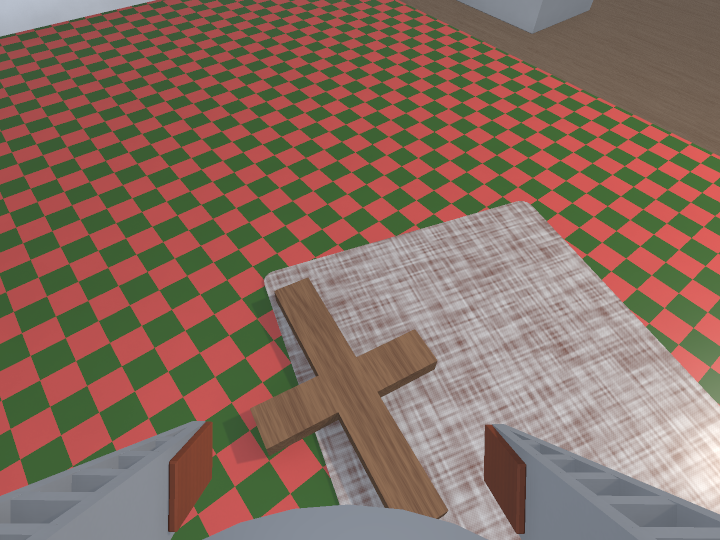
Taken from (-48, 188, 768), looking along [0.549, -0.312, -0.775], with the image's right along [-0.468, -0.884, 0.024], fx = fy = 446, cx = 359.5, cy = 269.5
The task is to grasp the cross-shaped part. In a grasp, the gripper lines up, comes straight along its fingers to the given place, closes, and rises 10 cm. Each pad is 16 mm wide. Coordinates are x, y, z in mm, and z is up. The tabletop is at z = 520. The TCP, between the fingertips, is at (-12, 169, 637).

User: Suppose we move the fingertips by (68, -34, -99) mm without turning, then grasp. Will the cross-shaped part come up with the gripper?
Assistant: No.

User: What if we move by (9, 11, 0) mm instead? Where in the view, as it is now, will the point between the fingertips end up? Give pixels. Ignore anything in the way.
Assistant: (300, 440)

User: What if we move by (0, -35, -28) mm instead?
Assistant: (436, 428)
